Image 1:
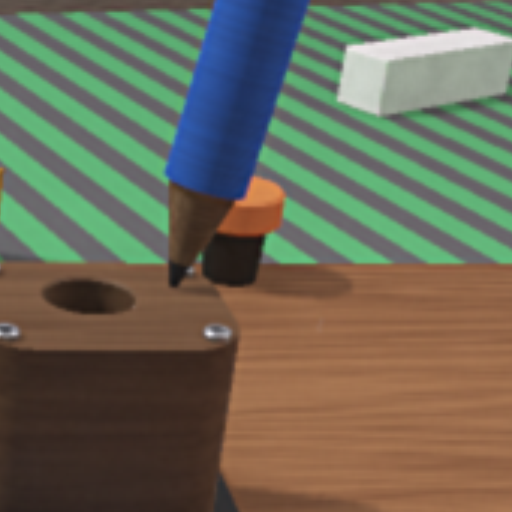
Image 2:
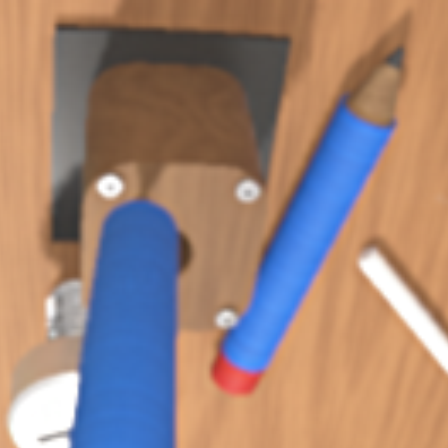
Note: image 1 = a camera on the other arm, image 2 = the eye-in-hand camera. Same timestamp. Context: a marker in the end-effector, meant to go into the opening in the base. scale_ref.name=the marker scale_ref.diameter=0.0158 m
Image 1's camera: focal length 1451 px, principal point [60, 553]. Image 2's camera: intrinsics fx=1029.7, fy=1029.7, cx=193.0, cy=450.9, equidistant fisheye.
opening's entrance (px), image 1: [89, 295]
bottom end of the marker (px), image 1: [173, 286]
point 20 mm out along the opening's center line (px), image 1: [99, 191]
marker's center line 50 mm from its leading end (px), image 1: [256, 18]
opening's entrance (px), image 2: [154, 255]
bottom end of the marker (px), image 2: [143, 196]
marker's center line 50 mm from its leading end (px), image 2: [132, 310]
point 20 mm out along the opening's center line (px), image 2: [158, 313]
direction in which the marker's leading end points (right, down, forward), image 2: [-0.01, -0.61, 0.79]
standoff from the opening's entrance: 0.3 mm
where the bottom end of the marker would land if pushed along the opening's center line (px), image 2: [143, 195]
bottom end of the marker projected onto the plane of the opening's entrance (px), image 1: [172, 288]
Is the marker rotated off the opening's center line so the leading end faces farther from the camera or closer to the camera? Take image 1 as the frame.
closer
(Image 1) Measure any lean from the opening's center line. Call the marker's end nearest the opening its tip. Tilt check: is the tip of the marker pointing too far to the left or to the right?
left
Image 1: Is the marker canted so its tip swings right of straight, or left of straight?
Left
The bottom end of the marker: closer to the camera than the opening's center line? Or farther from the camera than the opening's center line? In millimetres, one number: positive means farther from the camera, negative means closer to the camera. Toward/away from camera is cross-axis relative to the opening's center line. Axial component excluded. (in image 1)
7.5
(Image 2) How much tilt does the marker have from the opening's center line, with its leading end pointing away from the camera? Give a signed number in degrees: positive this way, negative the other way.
12
